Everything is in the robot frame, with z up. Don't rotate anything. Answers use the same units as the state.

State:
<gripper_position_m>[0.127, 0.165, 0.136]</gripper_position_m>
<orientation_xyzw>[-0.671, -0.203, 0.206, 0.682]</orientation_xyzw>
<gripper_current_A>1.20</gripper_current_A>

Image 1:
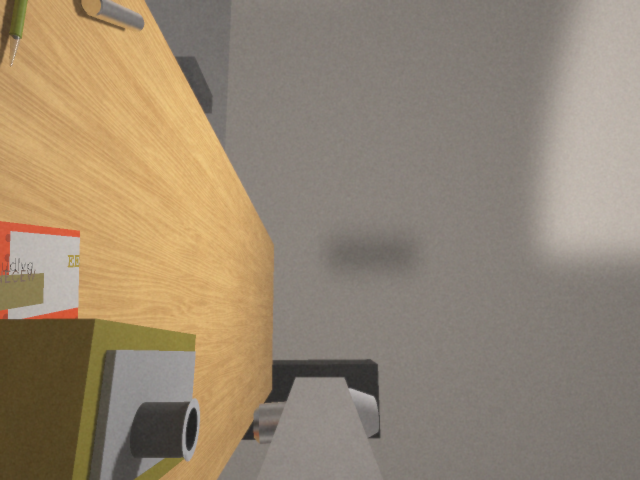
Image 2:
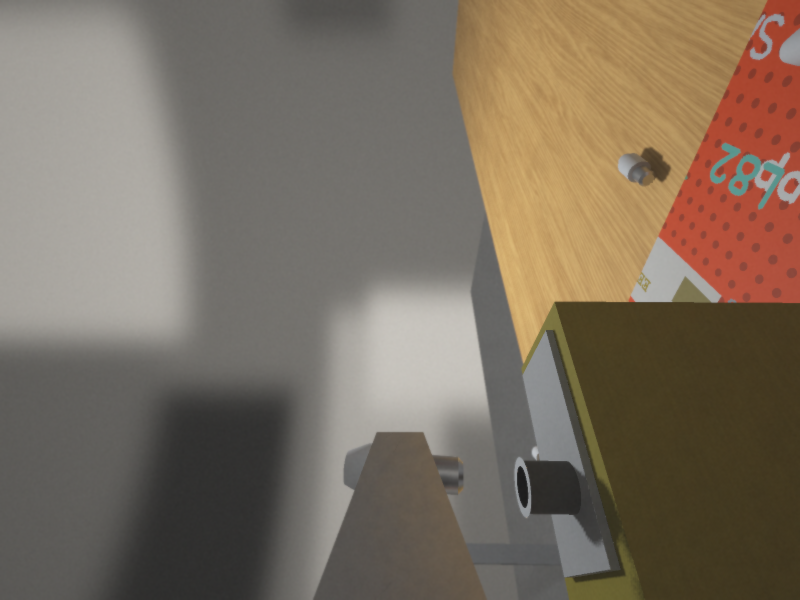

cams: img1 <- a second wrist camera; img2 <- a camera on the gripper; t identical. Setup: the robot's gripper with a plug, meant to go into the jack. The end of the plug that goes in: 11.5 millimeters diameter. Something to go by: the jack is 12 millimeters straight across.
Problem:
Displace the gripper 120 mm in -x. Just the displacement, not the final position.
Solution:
[-0.120, 0.000, 0.000]
